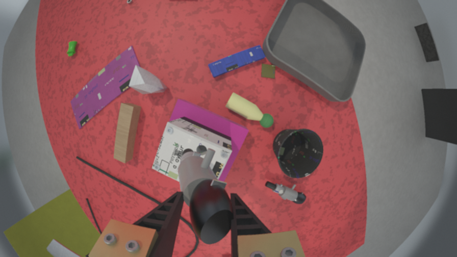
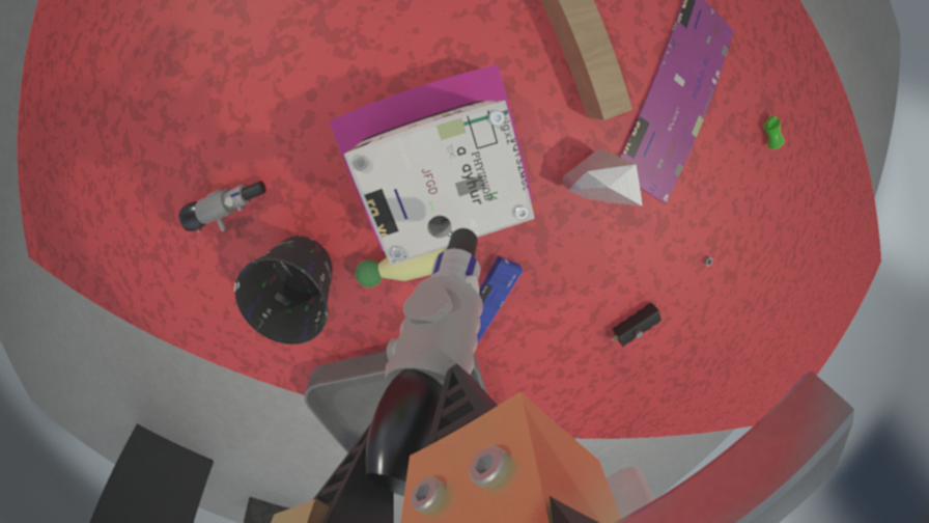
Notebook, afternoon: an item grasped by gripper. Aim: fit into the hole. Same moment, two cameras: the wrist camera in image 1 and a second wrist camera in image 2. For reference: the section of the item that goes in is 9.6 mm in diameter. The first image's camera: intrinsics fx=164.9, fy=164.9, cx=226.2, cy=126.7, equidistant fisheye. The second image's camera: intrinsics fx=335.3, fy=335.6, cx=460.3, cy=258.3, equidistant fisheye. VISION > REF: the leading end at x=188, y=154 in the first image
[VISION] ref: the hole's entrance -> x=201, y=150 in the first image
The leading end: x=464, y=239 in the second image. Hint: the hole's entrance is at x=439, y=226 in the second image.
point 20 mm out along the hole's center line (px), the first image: x=197, y=157
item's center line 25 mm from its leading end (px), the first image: x=192, y=166
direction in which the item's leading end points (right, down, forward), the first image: [-0.33, -0.16, 0.93]
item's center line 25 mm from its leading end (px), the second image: x=451, y=286
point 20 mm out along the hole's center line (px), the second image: x=443, y=247
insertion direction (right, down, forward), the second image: [-0.12, -0.44, 0.89]
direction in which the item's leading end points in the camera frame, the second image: [0.15, -0.60, 0.79]
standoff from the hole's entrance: 20.9 mm
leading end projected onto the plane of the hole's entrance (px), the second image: x=457, y=219
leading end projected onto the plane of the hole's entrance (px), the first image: x=193, y=147
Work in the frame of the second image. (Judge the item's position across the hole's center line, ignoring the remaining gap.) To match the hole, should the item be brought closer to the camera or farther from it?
Farther
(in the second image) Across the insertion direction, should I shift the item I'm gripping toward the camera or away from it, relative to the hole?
I should shift it away from the camera.
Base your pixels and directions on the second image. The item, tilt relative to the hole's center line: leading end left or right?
right
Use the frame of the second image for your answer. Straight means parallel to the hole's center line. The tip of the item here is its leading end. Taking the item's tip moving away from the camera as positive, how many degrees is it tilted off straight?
-7.3°
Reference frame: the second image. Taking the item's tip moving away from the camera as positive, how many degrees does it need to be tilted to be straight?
7.3°
